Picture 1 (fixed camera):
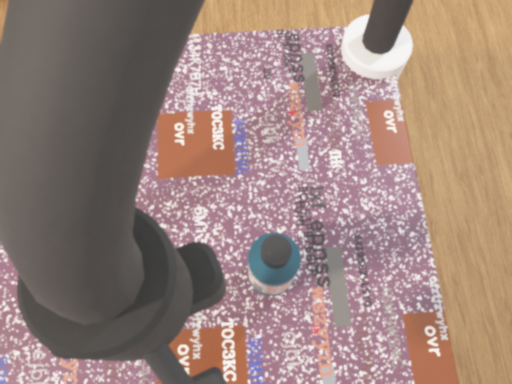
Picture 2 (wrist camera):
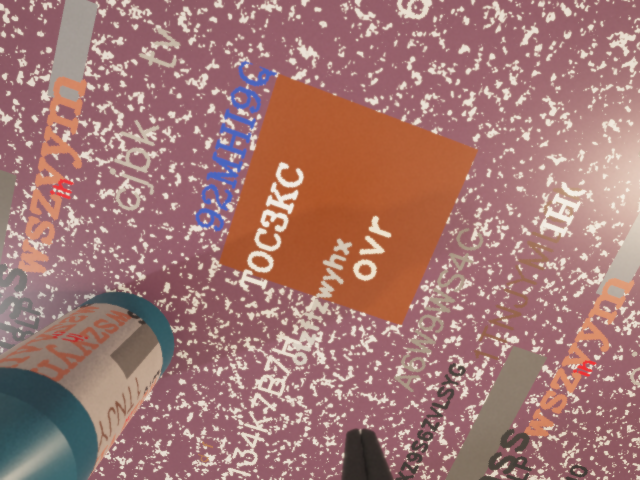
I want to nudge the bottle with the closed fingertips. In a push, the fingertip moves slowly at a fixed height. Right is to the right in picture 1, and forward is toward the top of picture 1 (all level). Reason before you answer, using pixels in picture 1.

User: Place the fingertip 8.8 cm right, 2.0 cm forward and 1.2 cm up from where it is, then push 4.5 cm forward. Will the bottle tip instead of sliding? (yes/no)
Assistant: Center of mass: (273, 264)
Path: (273, 298) to (273, 248)
The push is 10.2 cm up, and the edge of the base is 2.6 cm past the center of mass.
Tipping takes table friction over about 0.3, and most tables have more.
Answer: yes
